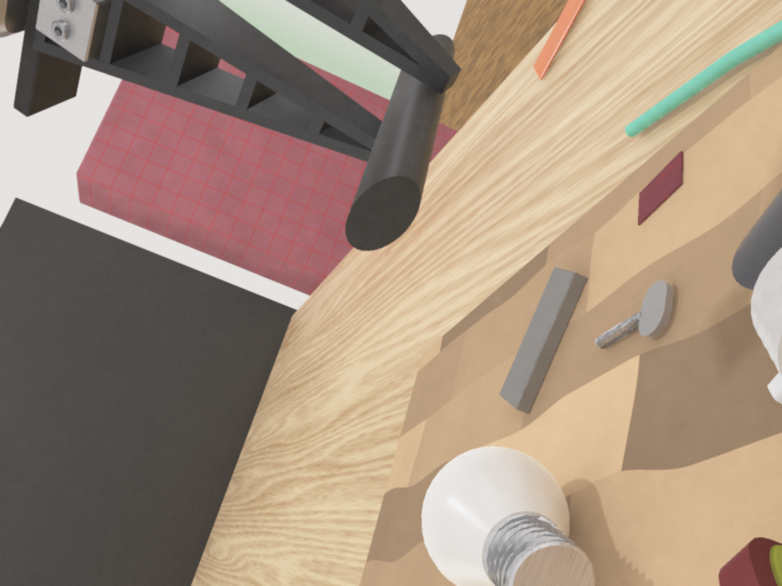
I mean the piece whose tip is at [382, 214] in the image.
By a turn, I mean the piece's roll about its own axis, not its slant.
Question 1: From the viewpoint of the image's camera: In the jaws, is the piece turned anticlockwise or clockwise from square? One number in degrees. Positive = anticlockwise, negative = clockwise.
-13

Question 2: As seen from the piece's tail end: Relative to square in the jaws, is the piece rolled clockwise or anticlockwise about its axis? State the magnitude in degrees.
Anticlockwise, 13°
